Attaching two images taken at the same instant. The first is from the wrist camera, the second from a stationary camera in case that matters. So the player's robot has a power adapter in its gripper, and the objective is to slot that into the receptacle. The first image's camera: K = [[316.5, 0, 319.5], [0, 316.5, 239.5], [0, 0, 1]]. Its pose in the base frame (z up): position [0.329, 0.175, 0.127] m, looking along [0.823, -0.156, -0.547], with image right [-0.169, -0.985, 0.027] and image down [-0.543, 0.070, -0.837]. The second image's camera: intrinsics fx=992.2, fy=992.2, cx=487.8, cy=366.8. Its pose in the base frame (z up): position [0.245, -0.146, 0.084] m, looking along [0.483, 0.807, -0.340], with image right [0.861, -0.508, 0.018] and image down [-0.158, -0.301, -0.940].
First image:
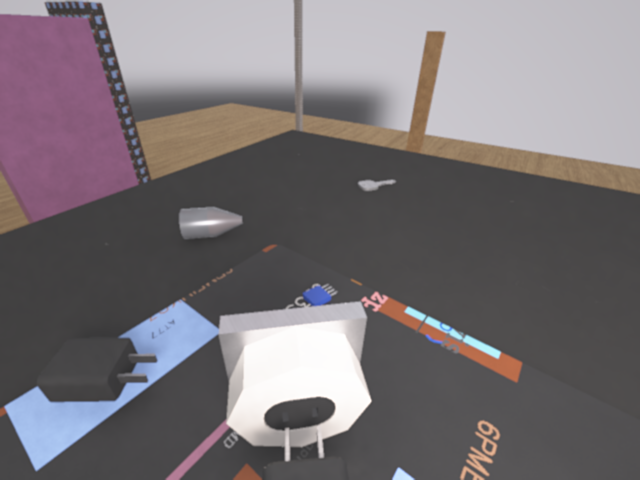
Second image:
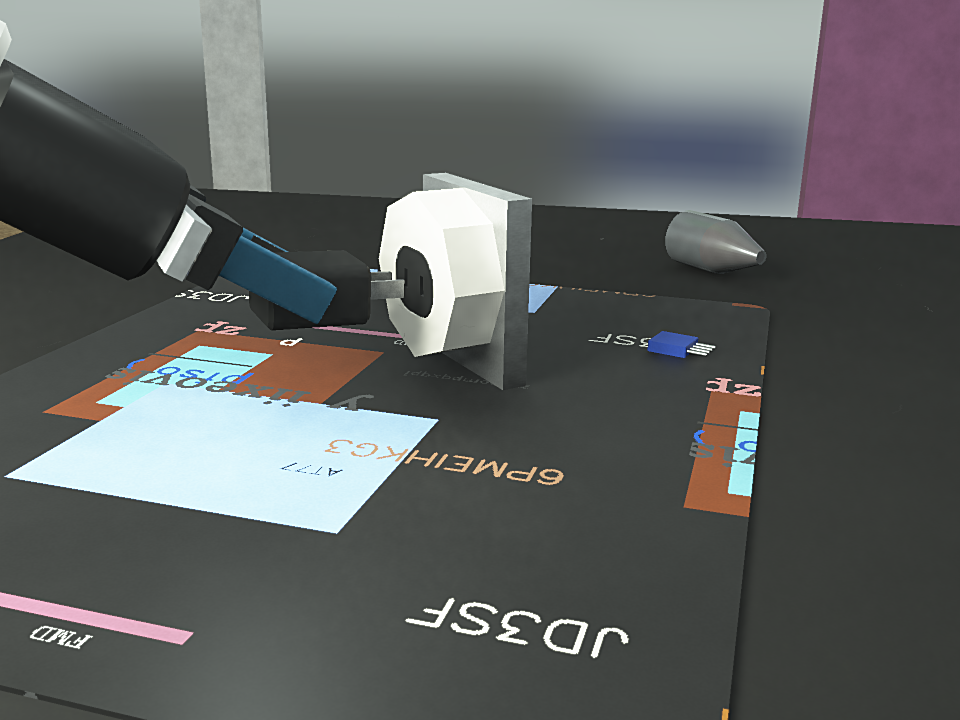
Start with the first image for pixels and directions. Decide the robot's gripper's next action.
Tilt the power adapter's tail end 4° to the right and 3° further from the camera, pivoting on its leading end. Then push it straight in.
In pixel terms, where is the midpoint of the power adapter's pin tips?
(303,430)
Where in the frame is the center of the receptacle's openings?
(300,414)
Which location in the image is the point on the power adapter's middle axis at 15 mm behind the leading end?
(305,472)
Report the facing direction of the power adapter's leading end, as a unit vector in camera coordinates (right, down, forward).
[-0.09, -0.50, 0.86]
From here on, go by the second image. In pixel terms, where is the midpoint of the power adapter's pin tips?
(397,284)
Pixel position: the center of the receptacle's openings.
(413,281)
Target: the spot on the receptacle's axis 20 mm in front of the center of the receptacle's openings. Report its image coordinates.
(362,288)
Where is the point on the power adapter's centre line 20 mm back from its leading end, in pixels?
(344,286)
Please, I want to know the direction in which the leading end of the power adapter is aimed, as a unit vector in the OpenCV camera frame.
[0.90, -0.08, 0.44]
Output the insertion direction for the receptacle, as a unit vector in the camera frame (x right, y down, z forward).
[0.86, -0.16, 0.48]
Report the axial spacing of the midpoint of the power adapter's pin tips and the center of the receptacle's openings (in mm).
7 mm
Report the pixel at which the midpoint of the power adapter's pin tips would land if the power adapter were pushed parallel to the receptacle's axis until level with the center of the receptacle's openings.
(414,282)
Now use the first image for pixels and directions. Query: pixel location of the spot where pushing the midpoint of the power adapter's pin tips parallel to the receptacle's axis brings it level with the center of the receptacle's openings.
(301,414)
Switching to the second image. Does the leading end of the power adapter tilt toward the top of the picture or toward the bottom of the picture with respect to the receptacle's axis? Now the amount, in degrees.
Down, 4°
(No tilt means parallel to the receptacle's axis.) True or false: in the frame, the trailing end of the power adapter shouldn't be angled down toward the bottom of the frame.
False
